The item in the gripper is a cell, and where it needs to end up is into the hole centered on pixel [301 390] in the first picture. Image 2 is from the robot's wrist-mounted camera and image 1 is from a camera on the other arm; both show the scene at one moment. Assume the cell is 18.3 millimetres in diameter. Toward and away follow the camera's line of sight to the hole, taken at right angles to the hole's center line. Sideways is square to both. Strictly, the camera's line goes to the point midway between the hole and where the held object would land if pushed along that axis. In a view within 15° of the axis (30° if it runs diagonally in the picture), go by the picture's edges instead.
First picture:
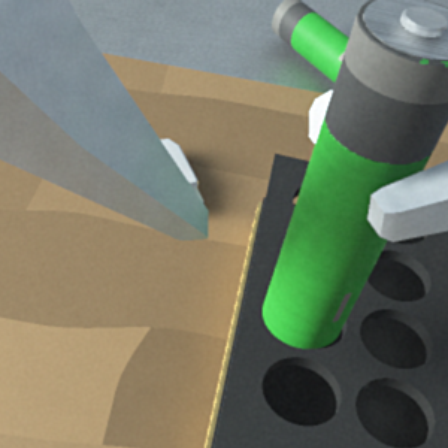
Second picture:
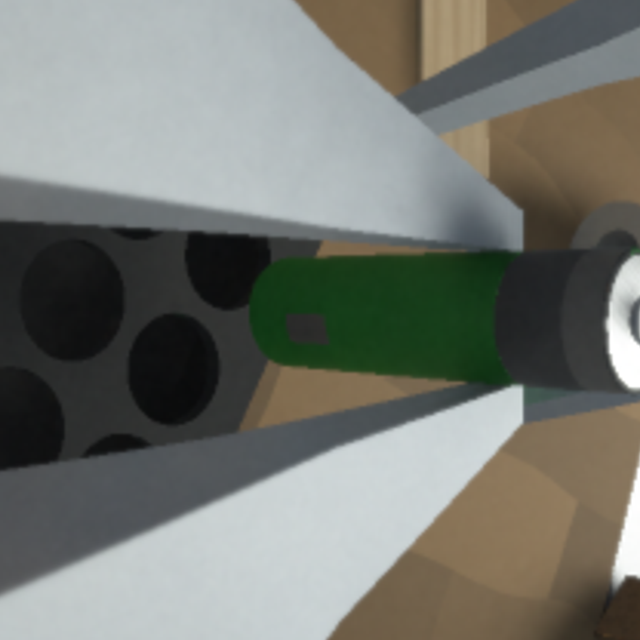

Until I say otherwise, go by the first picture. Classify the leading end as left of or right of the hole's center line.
left
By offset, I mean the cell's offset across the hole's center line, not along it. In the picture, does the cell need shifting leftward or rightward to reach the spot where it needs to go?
It needs shifting rightward.
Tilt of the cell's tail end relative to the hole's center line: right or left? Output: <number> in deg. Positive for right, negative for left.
0
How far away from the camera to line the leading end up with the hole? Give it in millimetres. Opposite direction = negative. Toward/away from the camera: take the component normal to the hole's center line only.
-6.7
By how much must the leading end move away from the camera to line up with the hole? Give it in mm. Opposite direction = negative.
-6.7
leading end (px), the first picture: x=301, y=317
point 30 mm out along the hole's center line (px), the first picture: x=340, y=313
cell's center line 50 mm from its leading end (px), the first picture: x=382, y=122
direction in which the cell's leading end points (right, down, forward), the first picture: [-0.11, 0.56, 0.82]
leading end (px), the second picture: x=289, y=311
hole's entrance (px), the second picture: x=229, y=256
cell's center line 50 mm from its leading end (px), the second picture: x=539, y=318
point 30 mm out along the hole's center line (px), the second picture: x=343, y=252
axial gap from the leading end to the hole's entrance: 16.8 mm
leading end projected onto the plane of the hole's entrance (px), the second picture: x=230, y=310
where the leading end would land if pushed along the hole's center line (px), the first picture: x=284, y=358
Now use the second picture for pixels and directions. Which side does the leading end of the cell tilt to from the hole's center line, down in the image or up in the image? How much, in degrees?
0 degrees
